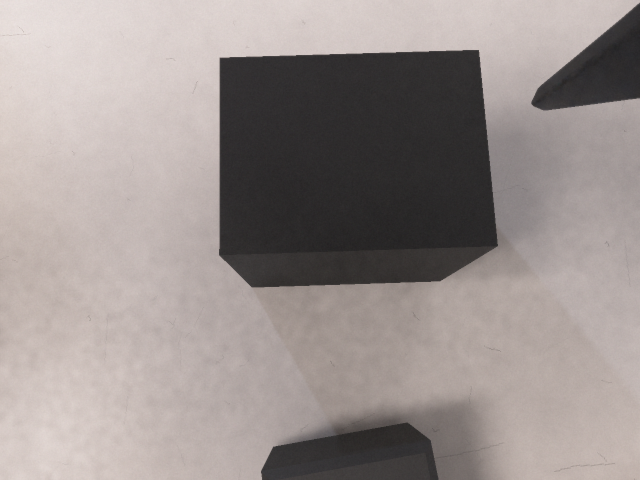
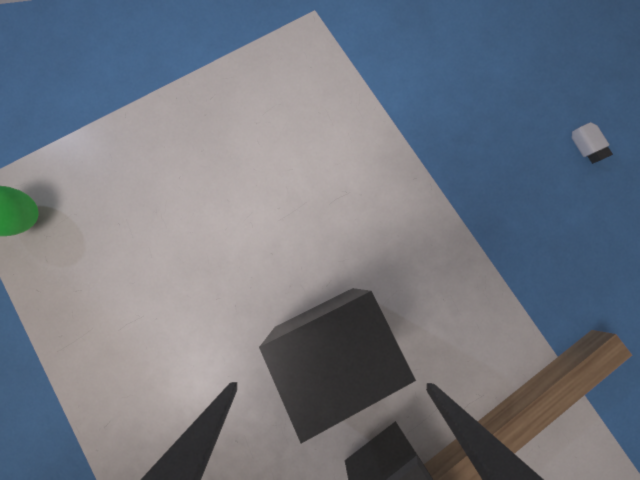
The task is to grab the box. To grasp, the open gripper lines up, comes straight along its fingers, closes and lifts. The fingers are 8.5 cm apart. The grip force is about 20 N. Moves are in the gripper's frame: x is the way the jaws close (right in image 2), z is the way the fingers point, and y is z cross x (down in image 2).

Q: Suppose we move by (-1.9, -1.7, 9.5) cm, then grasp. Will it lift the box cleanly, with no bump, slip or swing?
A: No

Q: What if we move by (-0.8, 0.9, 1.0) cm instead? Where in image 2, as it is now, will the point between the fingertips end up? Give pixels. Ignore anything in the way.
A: (314, 390)

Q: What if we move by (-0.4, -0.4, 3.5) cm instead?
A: (322, 340)

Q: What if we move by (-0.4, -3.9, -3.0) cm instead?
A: (333, 333)

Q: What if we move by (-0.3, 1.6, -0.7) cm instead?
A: (325, 432)

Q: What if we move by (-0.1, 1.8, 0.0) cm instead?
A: (330, 423)

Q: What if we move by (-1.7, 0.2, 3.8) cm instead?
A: (298, 348)

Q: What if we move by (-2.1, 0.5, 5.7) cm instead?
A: (294, 338)
